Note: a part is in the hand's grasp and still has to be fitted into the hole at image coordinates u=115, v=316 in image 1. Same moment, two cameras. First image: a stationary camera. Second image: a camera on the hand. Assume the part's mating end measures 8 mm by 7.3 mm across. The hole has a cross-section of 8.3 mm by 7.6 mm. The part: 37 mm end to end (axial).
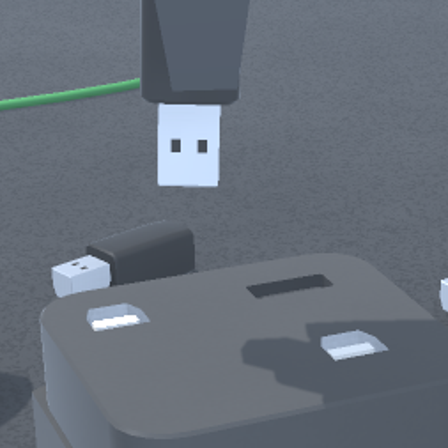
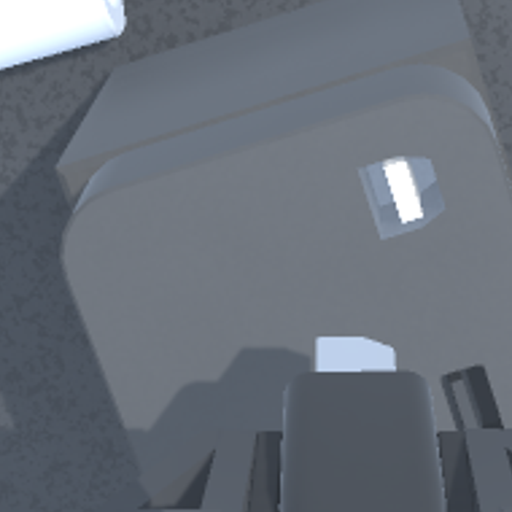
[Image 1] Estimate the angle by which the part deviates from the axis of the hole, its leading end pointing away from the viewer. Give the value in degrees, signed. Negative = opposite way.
-1
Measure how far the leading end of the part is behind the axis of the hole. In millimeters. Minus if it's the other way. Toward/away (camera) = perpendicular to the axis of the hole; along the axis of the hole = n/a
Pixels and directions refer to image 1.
-5.3
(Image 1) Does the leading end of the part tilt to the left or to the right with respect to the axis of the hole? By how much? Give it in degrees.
3° left
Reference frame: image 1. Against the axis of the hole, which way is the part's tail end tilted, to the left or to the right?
Right
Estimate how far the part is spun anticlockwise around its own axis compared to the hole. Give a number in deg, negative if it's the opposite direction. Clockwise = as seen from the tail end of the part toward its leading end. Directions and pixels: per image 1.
-17
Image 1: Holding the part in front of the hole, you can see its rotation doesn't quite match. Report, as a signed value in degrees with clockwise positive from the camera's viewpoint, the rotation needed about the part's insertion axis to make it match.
-17 degrees
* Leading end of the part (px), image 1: (187, 178)
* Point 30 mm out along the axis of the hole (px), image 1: (101, 115)
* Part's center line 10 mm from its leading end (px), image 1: (188, 106)
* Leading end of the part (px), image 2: (355, 374)
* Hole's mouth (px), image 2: (403, 194)
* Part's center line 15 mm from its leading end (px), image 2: (358, 450)
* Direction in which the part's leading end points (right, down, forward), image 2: [0.00, -0.34, 0.94]
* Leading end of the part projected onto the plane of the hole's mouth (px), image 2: (355, 293)
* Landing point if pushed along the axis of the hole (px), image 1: (193, 327)
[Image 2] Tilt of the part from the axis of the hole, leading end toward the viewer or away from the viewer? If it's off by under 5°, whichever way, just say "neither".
neither
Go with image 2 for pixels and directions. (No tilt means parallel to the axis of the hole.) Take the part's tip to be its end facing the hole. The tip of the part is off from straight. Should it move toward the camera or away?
away
